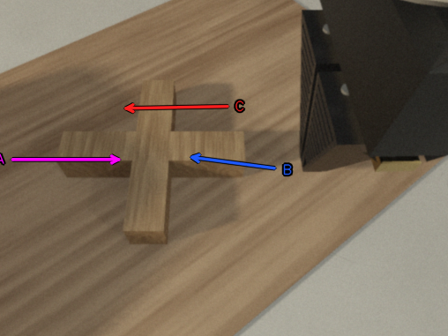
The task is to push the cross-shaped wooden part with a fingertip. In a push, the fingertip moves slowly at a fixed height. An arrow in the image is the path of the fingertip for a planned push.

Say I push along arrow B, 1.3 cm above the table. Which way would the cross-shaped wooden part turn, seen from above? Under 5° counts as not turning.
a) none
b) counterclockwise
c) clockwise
a
